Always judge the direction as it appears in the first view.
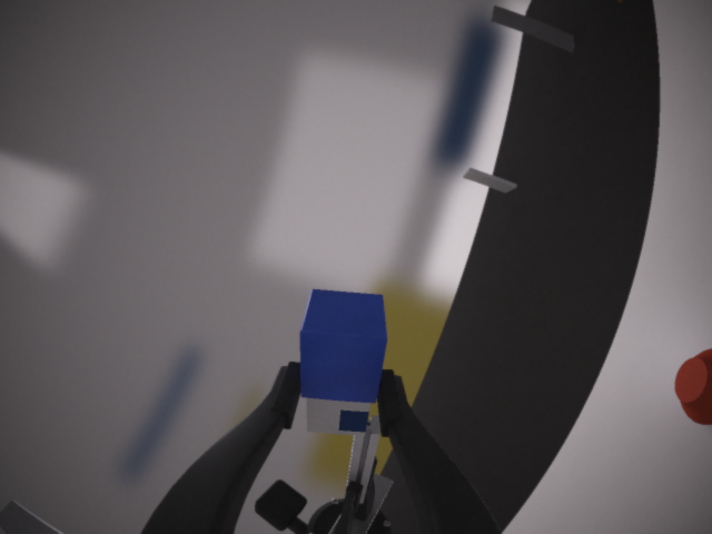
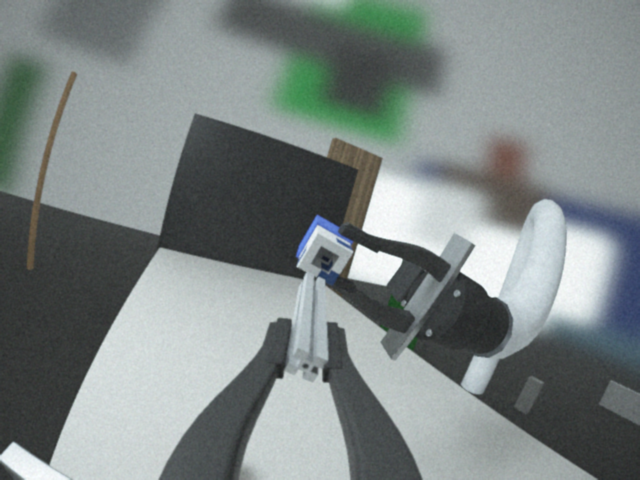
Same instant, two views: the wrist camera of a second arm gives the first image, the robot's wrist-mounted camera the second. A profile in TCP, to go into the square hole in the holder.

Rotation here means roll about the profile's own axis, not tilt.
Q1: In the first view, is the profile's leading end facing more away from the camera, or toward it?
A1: Toward
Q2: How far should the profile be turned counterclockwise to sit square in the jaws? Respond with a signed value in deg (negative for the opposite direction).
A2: -22.4
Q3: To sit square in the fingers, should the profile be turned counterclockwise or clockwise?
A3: Clockwise
